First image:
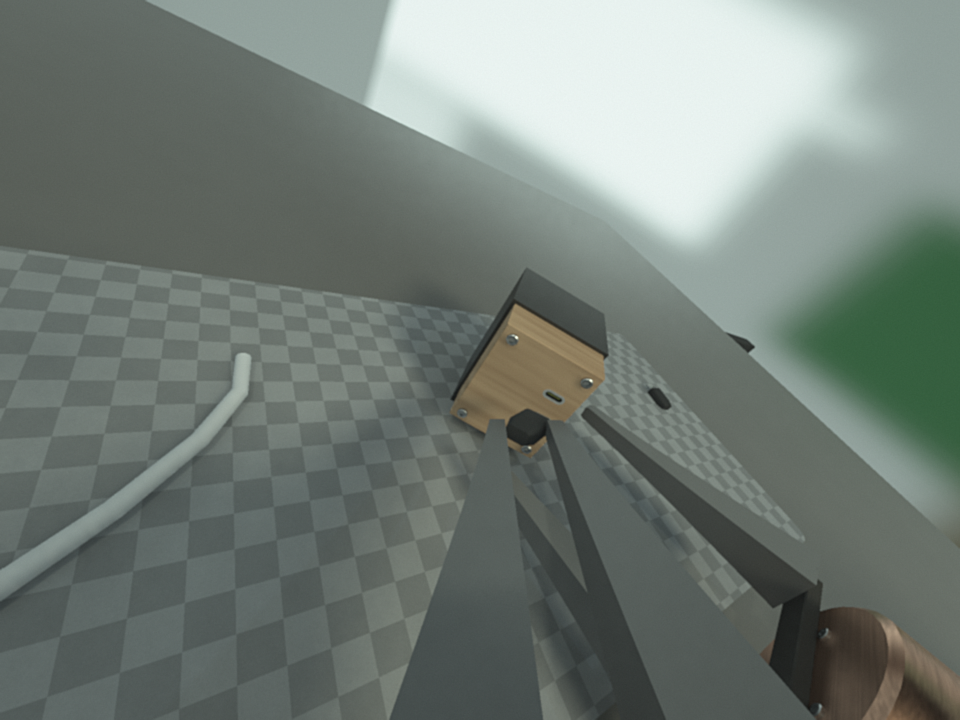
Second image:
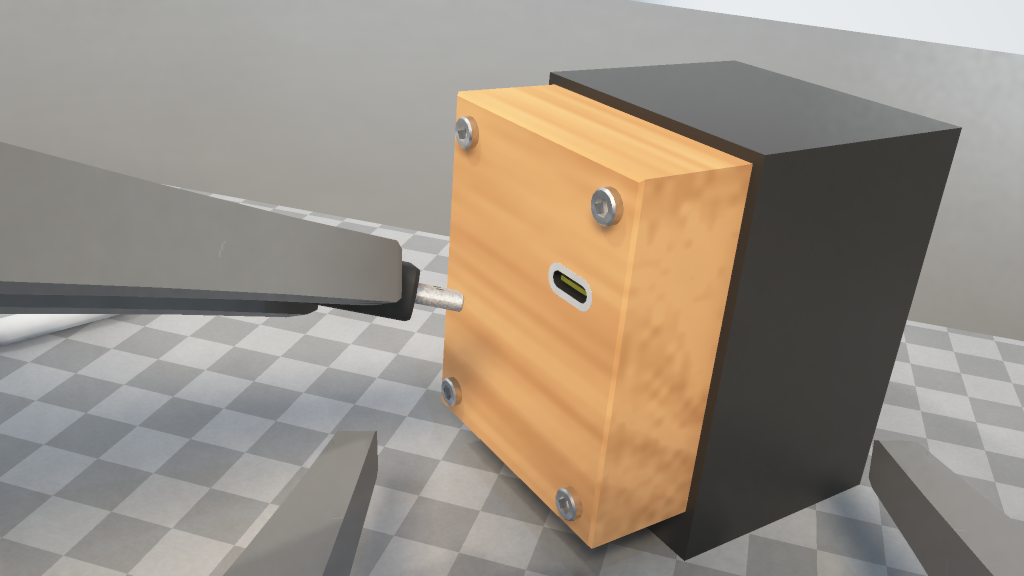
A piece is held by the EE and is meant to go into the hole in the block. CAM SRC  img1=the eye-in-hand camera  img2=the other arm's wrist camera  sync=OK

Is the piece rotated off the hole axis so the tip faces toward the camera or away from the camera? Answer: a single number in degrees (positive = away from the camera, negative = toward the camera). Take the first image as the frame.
23

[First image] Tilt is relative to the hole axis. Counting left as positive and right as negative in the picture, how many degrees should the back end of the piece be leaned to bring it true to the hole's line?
-17°

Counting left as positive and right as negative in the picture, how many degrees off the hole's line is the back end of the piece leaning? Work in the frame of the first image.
17°

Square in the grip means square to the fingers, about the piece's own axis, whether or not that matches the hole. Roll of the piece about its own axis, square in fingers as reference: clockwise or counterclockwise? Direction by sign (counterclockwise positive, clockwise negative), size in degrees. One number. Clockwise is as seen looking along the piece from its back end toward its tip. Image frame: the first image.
-18

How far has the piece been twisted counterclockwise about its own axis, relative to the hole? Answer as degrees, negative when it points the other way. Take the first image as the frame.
17

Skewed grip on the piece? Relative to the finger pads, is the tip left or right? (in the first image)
Right

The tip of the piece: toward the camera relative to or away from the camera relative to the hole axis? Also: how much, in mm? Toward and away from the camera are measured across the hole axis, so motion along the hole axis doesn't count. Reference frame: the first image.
Toward, 1.0 mm

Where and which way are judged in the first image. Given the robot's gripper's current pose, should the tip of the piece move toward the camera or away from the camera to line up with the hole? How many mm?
Away, 1.0 mm
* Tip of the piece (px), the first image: (542, 417)
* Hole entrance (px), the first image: (553, 397)
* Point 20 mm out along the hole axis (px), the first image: (550, 425)
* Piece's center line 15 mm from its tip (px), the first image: (528, 426)
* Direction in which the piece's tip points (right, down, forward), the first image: [0.49, -0.10, 0.87]
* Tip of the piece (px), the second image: (459, 301)
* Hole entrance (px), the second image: (569, 286)
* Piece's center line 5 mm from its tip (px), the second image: (425, 294)
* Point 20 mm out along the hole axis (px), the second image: (453, 311)
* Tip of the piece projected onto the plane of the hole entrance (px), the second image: (554, 281)
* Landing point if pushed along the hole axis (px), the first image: (545, 394)

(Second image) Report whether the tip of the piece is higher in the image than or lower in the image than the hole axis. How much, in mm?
Higher, 1.2 mm

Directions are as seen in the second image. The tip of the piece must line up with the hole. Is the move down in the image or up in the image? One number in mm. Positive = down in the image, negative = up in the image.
1.2
